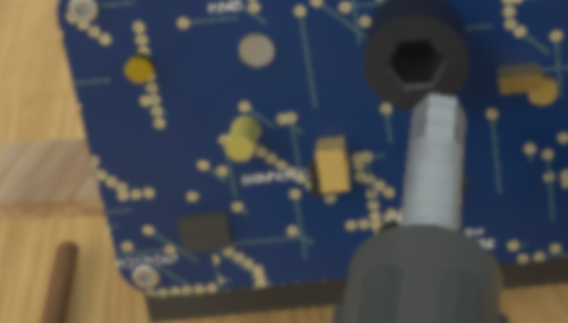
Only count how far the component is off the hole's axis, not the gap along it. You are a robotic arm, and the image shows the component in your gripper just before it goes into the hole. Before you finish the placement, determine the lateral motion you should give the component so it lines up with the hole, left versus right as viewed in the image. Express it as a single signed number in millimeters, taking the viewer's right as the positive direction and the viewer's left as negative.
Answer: -3.8 mm
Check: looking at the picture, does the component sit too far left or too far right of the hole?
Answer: Too far right
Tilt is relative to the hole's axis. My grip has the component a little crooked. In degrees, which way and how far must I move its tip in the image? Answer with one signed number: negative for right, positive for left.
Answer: 4°
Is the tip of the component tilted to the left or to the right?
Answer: The tip is tilted to the right.
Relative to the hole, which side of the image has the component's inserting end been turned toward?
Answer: Right
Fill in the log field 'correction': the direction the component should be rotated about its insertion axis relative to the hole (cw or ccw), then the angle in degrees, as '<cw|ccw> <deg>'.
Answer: ccw 15
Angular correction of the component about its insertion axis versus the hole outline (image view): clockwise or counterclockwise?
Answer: counterclockwise
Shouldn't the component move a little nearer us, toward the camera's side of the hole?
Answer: Yes
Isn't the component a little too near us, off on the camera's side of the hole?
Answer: No
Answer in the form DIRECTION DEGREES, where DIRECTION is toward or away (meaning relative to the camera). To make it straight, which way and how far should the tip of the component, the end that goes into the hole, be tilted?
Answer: away 14
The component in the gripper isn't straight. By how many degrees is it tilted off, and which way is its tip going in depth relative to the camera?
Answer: 14°, tip toward the camera
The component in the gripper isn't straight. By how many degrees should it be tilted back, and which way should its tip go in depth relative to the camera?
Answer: 14°, tip away from the camera
